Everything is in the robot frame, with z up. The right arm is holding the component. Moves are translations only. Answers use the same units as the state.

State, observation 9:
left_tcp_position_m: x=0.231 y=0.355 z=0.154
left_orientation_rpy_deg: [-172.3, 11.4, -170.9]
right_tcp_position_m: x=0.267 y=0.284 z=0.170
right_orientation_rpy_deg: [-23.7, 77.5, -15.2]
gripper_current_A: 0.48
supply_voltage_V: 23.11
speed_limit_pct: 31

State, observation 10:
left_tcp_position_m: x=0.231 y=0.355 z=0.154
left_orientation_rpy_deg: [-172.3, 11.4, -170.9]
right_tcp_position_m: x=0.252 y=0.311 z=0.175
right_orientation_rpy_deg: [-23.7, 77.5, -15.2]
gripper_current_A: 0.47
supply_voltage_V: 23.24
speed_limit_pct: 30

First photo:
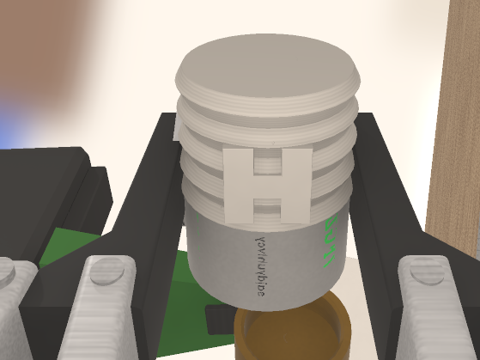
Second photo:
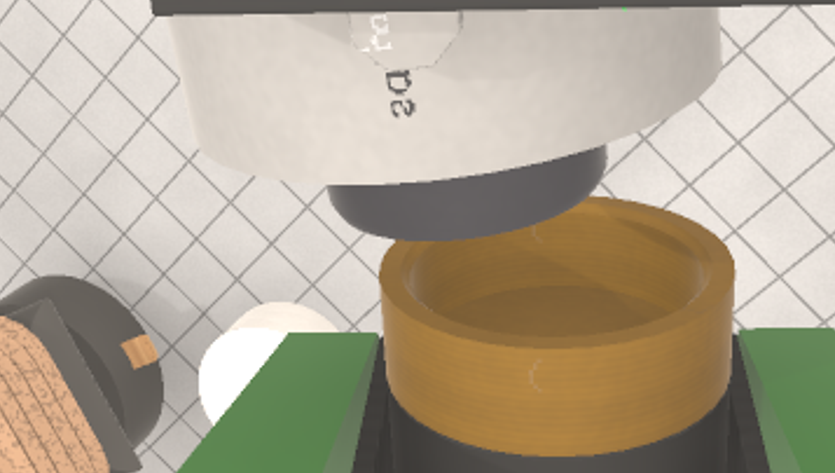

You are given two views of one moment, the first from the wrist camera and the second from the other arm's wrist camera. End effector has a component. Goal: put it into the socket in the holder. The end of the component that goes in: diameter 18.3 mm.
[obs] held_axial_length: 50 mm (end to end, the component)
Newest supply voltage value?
23.24 V
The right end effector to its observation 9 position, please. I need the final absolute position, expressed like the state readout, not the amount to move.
x=0.267 y=0.284 z=0.170
